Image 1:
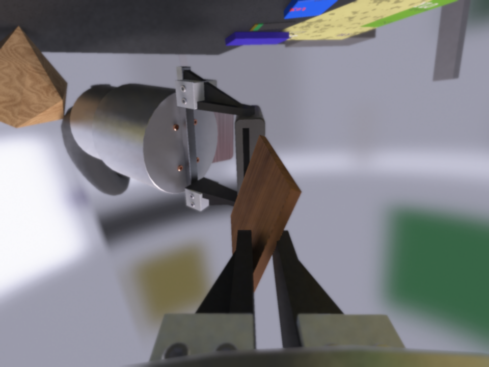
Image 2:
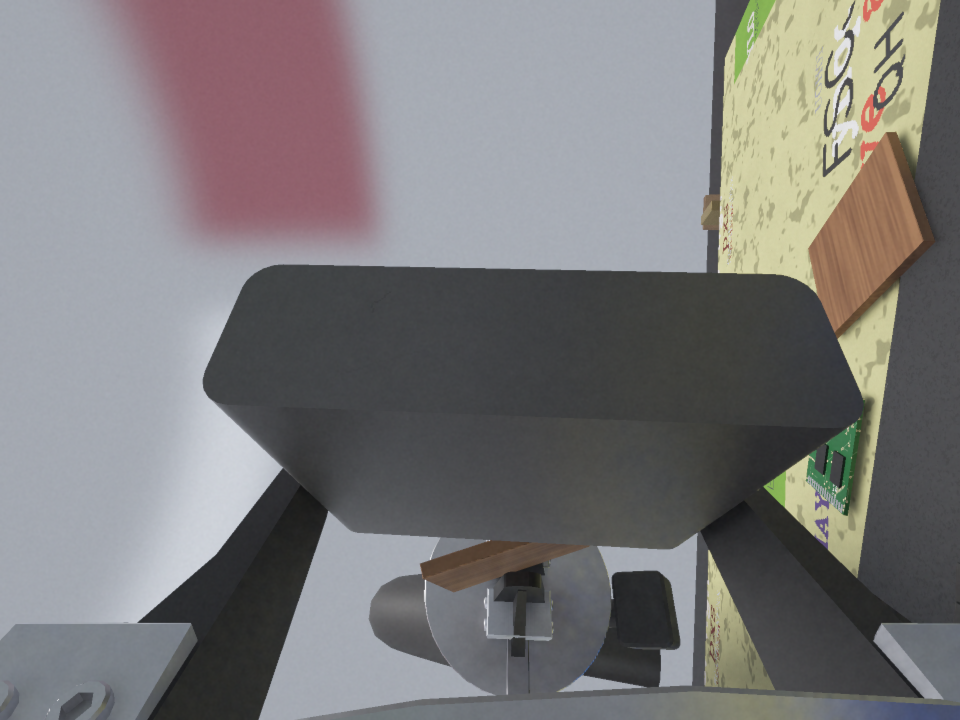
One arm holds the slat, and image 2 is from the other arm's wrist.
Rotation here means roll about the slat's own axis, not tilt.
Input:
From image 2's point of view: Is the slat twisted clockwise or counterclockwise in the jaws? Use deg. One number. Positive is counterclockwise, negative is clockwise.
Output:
+19
